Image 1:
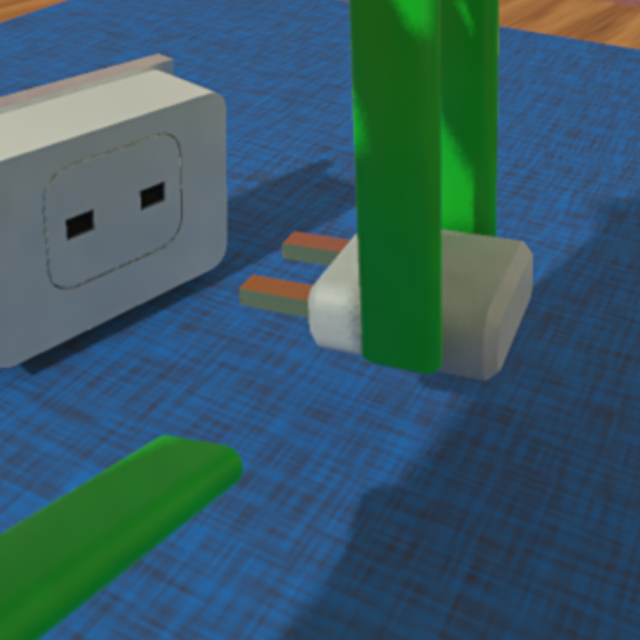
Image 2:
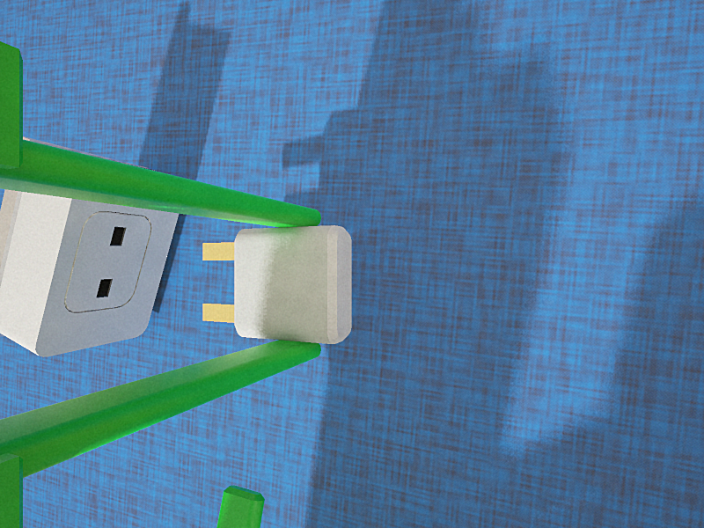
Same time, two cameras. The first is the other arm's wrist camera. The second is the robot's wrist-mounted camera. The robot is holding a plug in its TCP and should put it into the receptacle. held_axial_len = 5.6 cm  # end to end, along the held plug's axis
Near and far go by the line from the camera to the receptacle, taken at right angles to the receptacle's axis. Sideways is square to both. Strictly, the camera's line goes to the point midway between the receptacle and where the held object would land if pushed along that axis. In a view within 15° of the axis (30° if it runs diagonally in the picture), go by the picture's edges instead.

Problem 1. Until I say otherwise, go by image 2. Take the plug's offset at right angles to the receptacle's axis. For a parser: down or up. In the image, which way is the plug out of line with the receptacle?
up
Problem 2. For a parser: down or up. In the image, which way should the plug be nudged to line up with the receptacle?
down
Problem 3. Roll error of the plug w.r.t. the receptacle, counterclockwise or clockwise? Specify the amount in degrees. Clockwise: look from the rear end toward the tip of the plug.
0°
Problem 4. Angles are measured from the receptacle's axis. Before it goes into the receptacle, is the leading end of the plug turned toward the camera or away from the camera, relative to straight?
away
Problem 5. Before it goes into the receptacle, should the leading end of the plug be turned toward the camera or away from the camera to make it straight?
toward
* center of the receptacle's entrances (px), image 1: [117, 209]
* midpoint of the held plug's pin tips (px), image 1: [266, 265]
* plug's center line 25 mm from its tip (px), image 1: [370, 283]
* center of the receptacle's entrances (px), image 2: [111, 262]
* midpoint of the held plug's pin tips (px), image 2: [205, 281]
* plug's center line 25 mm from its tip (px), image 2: [262, 282]
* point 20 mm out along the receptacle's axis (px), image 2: [149, 279]
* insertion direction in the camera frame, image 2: [-0.89, -0.34, 0.30]
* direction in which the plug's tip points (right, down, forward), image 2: [-0.92, 0.00, 0.40]
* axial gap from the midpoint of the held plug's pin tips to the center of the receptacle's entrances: 44 mm
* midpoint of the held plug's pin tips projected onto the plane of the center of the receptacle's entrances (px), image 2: [117, 242]
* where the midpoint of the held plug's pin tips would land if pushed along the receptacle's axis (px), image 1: [144, 200]
